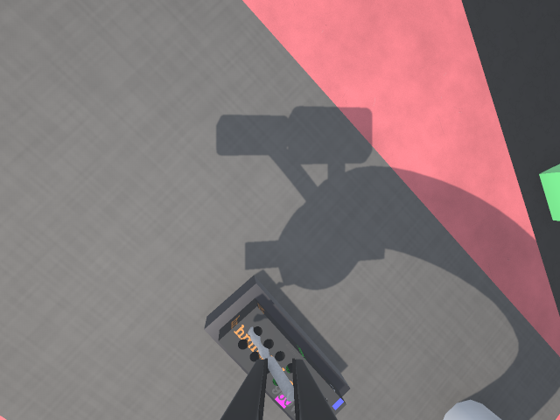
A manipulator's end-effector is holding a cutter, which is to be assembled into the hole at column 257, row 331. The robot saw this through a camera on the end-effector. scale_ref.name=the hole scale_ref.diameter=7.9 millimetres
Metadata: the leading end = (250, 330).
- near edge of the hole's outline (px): (256, 326)
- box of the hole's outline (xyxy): [251, 326, 262, 336]
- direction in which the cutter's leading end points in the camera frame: [-0.42, -0.10, 0.90]
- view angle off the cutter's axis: 34°
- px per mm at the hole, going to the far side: 1.3
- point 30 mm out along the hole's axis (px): (261, 354)
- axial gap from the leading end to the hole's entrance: 13.2 mm
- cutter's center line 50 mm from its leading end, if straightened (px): (257, 377)
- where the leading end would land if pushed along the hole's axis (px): (249, 322)

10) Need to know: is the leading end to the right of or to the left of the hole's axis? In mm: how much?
left, 4.4 mm

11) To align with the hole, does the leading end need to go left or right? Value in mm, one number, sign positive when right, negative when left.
4.4

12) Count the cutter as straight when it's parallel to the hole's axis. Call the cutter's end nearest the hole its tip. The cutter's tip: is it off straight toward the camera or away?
Toward, by 6°.

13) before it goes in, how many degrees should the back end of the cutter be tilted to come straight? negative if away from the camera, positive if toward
+6°

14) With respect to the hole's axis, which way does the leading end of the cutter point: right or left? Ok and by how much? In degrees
left, 14°

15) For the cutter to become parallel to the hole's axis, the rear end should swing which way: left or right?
left

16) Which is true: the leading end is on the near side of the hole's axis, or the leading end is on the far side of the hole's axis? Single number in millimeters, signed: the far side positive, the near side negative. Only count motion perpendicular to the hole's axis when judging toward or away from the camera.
-8.4

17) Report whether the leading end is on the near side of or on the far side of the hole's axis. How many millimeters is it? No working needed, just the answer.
near side, 8.4 mm
